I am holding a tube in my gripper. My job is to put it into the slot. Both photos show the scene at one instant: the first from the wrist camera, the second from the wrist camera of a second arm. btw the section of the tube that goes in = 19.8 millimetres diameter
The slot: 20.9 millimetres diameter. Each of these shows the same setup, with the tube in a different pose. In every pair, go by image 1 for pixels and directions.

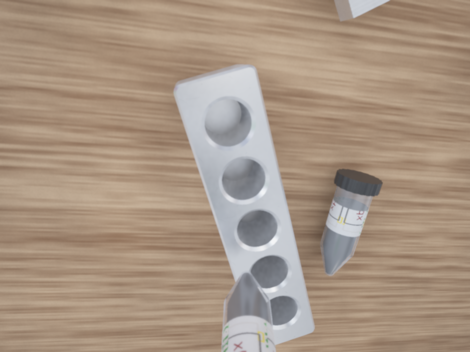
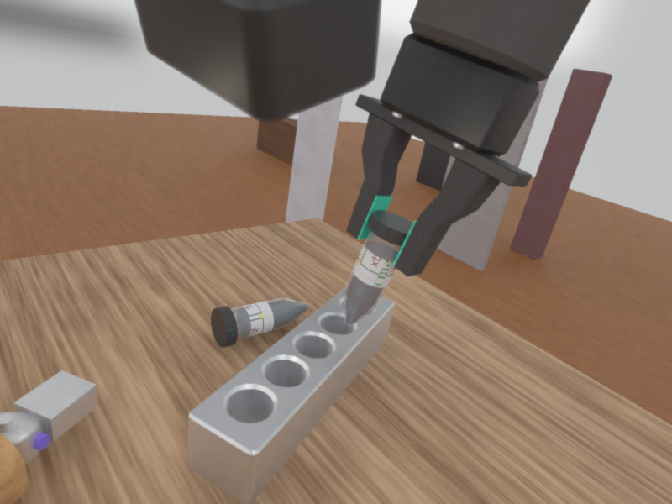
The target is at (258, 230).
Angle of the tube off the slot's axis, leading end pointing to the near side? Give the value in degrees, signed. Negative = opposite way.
3.3
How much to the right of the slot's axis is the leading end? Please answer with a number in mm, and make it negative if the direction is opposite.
-12.8
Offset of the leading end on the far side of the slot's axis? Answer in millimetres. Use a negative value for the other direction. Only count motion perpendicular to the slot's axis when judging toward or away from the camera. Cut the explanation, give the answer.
12.9

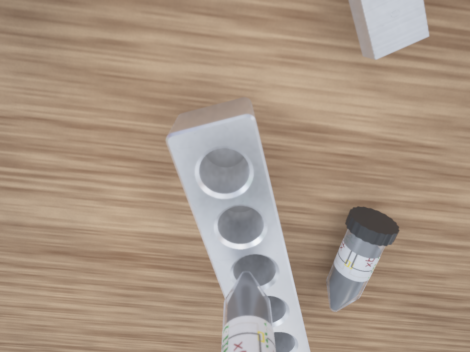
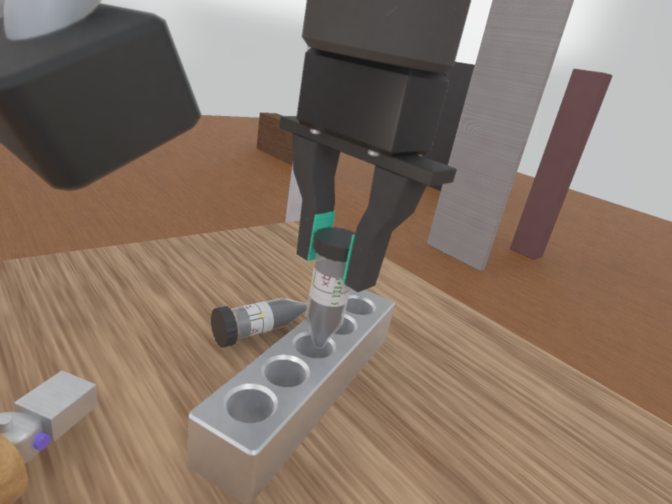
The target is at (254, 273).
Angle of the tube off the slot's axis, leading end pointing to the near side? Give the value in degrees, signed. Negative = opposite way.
-0.1
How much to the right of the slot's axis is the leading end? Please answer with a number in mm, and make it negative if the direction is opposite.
-4.1
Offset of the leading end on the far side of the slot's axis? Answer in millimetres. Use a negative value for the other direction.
-1.4
